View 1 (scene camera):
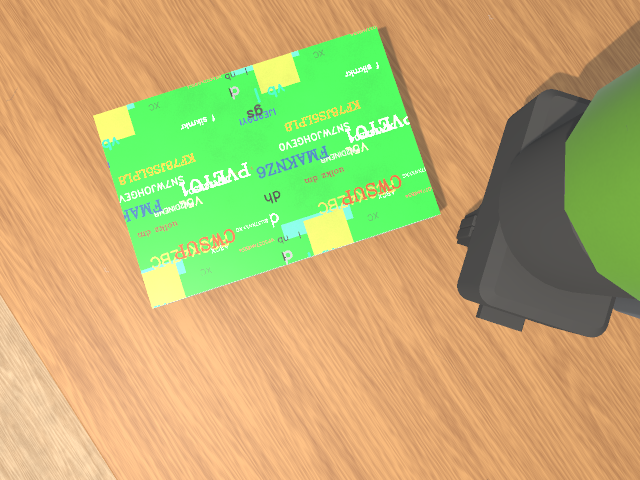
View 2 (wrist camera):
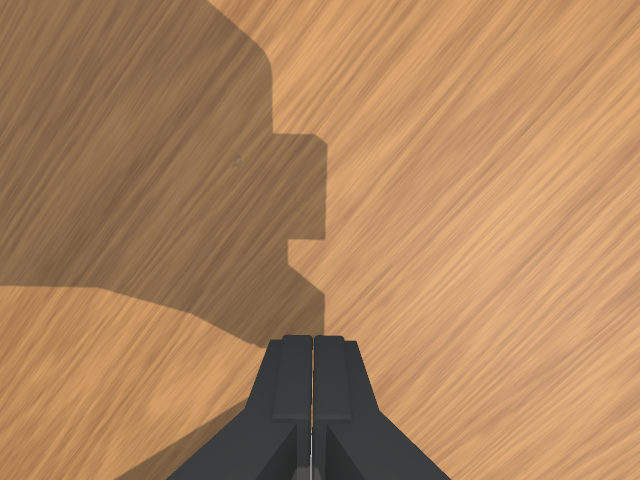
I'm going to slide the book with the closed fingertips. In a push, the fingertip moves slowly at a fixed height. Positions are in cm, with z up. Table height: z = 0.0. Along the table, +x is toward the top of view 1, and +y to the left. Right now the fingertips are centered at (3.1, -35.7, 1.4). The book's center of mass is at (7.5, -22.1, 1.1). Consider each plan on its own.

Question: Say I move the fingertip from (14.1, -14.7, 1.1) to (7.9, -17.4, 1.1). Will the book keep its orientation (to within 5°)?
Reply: No

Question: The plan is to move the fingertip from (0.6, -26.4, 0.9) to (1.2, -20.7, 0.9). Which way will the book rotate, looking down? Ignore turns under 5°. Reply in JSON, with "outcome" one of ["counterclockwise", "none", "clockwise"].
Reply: {"outcome": "clockwise"}

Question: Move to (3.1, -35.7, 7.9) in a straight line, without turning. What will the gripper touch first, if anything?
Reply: Nothing

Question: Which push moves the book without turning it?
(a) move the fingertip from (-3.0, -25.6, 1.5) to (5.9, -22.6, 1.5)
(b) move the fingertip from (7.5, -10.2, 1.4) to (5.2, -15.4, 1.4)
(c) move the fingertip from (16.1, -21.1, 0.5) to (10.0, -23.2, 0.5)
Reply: (a)

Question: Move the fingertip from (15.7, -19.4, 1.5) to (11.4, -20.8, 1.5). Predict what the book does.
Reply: It slides along with almost no turn.

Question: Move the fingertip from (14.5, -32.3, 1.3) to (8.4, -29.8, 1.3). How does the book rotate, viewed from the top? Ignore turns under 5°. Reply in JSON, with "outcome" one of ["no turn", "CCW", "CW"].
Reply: {"outcome": "CW"}

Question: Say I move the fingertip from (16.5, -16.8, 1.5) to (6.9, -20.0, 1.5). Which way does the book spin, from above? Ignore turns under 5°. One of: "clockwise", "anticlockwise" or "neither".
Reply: anticlockwise

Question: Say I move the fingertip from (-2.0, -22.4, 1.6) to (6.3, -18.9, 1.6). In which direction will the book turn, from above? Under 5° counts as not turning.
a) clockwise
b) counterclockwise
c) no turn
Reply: a
